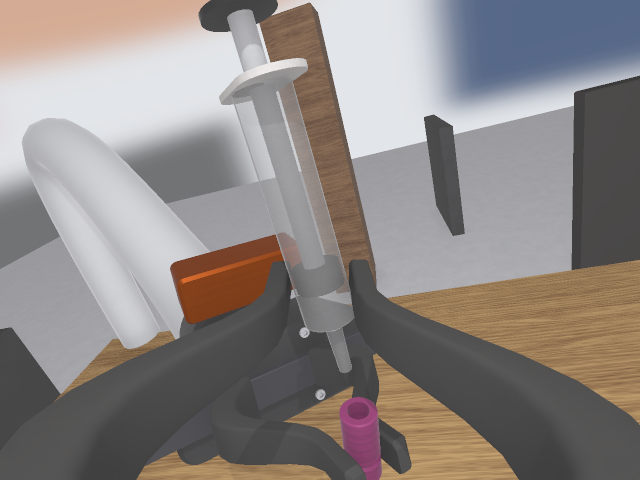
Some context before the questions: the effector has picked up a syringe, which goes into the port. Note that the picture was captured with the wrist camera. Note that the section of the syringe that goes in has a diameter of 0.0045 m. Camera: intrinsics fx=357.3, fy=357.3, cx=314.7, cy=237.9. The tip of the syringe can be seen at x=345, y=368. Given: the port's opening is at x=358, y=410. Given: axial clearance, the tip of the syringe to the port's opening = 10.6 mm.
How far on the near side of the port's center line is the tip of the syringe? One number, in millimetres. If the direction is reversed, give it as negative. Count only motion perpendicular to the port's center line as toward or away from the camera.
-4

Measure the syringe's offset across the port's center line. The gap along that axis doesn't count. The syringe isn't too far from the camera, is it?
Yes, it is.

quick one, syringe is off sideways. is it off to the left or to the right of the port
to the left

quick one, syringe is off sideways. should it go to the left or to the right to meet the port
to the right

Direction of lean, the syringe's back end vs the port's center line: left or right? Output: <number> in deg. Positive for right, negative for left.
-9

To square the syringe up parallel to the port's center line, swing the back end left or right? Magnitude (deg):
9° right

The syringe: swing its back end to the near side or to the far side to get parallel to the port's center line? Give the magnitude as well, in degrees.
3° to the near side
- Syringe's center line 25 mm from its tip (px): x=321, y=288
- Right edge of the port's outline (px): x=369, y=409
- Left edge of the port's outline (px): x=347, y=411
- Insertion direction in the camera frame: [0.11, 0.94, 0.32]
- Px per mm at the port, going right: 3.6
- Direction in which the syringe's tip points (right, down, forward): [0.27, 0.93, 0.25]
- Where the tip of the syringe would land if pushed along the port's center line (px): x=348, y=399
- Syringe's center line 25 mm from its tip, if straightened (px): x=337, y=288
